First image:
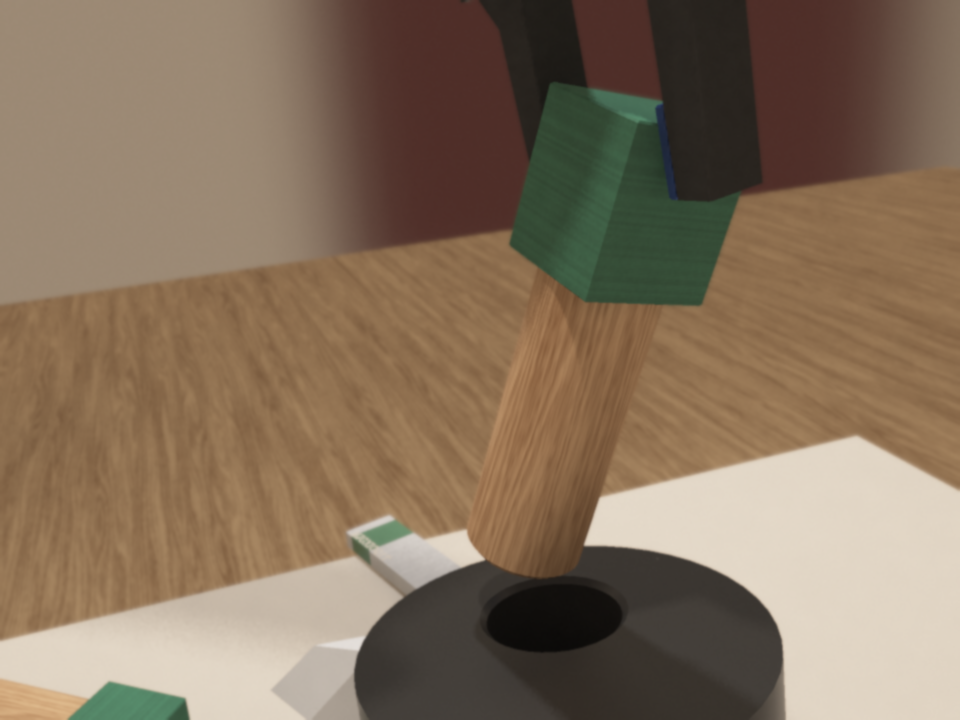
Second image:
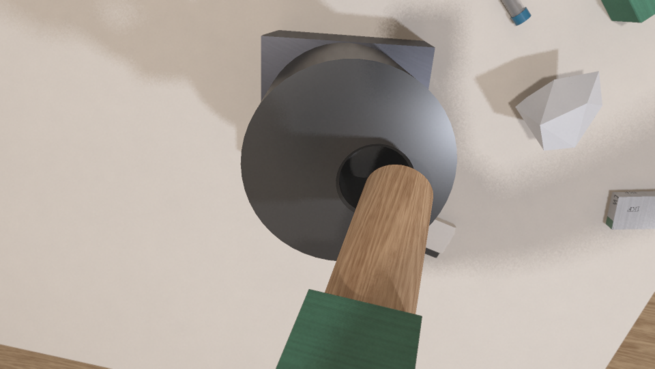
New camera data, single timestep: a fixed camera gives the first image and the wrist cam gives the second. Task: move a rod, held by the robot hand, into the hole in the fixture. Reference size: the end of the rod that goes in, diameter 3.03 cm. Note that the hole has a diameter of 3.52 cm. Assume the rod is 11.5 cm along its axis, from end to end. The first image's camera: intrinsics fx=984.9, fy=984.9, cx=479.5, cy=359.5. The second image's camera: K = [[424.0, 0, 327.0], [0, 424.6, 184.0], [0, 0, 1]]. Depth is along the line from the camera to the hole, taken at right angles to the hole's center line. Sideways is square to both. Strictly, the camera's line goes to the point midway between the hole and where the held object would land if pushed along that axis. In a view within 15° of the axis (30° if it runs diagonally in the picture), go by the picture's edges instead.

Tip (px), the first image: [521, 547]
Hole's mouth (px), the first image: [553, 611]
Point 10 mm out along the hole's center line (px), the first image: [549, 576]
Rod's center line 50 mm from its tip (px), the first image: [572, 376]
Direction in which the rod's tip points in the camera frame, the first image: [-0.23, 0.89, 0.38]
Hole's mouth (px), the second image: [375, 181]
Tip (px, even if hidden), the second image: [398, 191]
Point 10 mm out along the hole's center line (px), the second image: [378, 190]
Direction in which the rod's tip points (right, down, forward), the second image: [0.28, -0.57, 0.77]
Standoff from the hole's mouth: 16.0 mm
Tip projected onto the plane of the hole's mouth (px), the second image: [393, 177]
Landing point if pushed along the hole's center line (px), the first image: [527, 602]

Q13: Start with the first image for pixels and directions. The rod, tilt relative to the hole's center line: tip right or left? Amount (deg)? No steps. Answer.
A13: Left, 19.8°

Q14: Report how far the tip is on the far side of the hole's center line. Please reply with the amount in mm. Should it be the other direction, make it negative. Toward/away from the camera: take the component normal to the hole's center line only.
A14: 6.0

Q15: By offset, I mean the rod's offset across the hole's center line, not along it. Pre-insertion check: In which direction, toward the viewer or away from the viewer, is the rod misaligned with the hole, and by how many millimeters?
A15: Away from the viewer, 6.0 mm

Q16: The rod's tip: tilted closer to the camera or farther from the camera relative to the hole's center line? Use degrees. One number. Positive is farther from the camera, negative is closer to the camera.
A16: 8.5

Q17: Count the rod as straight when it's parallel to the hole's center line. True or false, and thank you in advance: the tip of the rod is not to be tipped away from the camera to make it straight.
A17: True
